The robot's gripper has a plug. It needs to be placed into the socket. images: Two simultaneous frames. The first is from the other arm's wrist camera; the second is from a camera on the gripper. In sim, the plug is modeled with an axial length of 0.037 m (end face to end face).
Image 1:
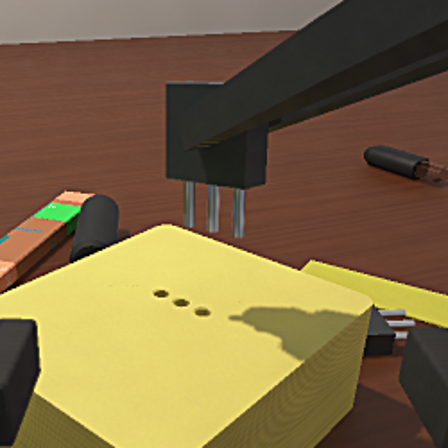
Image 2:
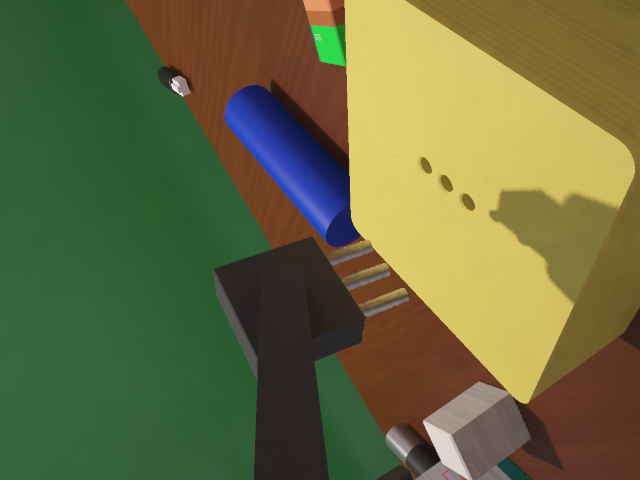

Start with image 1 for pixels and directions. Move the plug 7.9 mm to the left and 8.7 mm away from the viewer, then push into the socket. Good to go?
Not yet. Swing the plug's rear end 10° toward the viewer, pivoting on its tip. Then make that move, and guide it straight in.
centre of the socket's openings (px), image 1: (181, 301)
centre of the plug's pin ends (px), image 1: (212, 230)
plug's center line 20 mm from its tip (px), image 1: (214, 152)
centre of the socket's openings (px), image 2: (445, 184)
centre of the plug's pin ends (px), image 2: (386, 269)
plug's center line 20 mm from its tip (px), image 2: (307, 298)
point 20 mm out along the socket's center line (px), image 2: (381, 219)
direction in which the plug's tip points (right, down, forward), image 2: [0.90, -0.30, 0.33]
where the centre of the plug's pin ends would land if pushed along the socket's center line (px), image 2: (476, 217)
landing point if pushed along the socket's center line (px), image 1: (208, 318)
